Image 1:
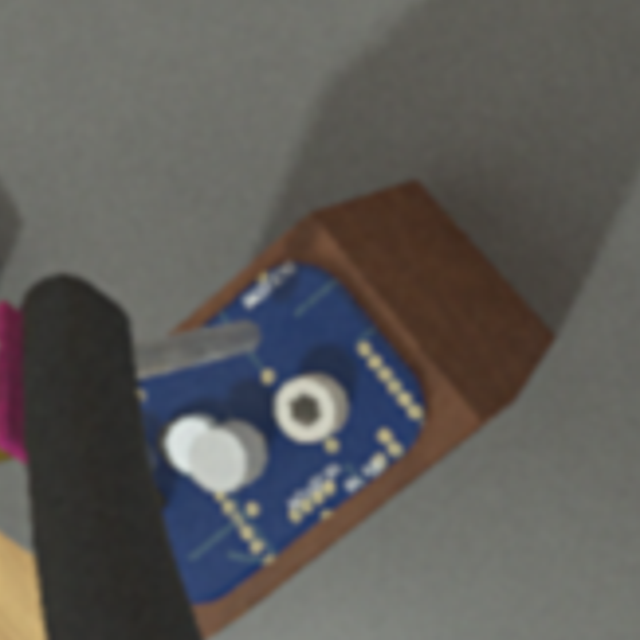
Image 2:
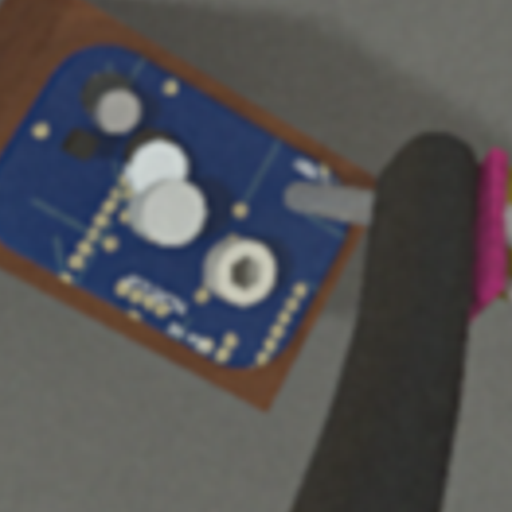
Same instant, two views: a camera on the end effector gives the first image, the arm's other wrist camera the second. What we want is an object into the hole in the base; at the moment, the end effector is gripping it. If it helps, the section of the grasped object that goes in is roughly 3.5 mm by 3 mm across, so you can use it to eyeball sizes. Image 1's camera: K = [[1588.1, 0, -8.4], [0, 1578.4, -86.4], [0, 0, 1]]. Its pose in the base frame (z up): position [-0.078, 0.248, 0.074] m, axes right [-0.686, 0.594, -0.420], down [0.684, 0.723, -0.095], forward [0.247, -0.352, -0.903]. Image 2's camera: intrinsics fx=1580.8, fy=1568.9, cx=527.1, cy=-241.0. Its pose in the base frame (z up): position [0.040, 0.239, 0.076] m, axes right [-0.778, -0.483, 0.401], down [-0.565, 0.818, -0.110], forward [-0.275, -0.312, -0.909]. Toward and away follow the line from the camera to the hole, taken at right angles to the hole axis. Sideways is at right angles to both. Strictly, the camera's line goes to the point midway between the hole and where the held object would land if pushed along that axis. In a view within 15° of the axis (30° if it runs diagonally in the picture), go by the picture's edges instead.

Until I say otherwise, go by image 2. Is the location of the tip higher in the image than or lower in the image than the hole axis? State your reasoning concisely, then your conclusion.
Tip at [297, 196], hole at [245, 272]
Gap along the axis ≈ 1.4 mm
Pushed straight in, it lands at [293, 195]
Its miss has a component of 87.6 px up in the image
Scale that way ≈ 8.95 px/mm
Offset = 87.6 / 8.95 = 9.8 mm
=> higher

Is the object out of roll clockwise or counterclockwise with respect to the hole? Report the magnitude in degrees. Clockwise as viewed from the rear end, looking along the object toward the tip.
Can't tell exactly from this view: probably between 21° clockwise and 11° counterclockwise. I'd look again from closer, or from another side.

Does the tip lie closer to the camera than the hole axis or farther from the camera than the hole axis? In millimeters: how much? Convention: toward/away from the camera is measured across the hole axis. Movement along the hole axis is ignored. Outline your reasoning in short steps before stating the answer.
Image 2: tip at [297, 196], hole at [245, 272]
Image 1: tip at [248, 335], hole at [305, 410]
Let g be the gap along the axis, d the offset away from image 2's camera, and s the offset downward in image 2
s ≈ -9.8 mm
In image 2 it looks 2.3 mm out along the axis: 0.3 g + 0.95 d + 0.08 s = 2.3
In image 1 it looks 2.7 mm out along the axis: 0.32 g - 0.83 d - 0.46 s = 2.7
Solving: g = 1.5 mm, d = 2.8 mm
=> farther, 2.8 mm
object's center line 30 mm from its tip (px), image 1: [146, 358]
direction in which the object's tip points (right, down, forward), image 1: [0.48, 0.15, 0.86]
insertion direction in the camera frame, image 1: [0.47, 0.16, 0.87]
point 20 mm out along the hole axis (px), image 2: [300, 293]
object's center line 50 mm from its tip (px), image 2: [468, 224]
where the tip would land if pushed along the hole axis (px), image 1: [252, 334]
